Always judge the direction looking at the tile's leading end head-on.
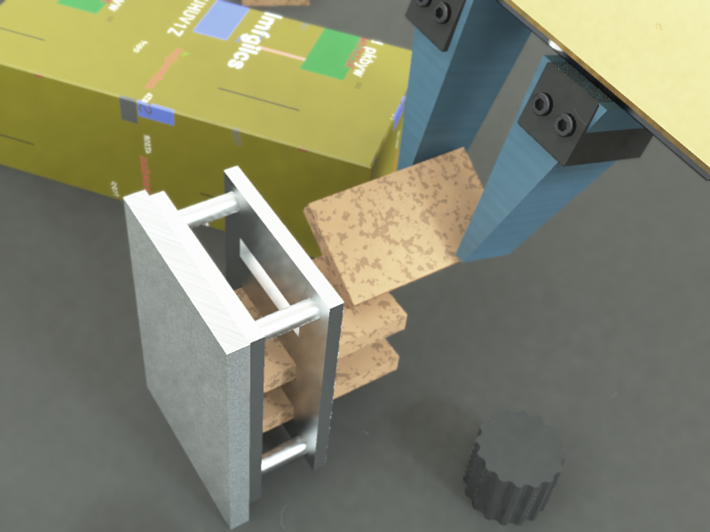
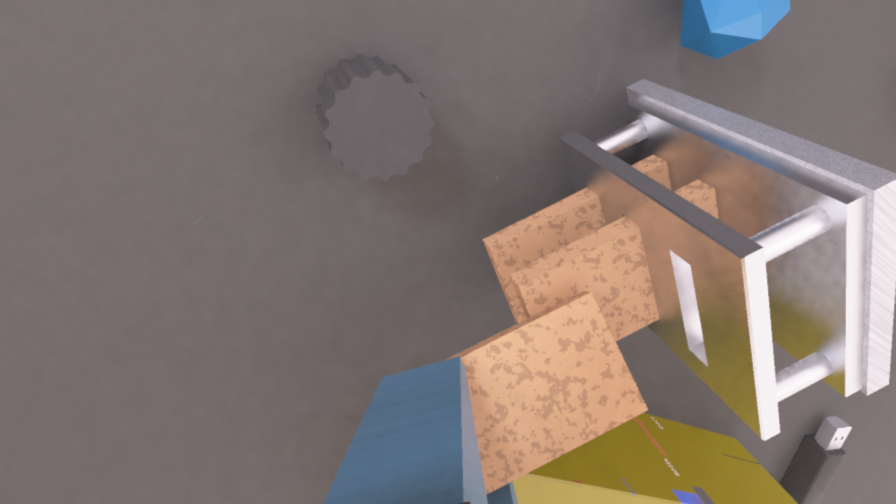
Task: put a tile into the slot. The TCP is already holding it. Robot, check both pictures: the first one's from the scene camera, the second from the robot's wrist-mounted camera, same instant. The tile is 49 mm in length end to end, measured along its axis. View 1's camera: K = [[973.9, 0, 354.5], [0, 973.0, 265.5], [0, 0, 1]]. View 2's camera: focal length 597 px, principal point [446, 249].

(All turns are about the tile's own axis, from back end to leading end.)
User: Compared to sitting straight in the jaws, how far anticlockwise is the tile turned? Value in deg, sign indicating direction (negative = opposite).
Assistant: -30.9
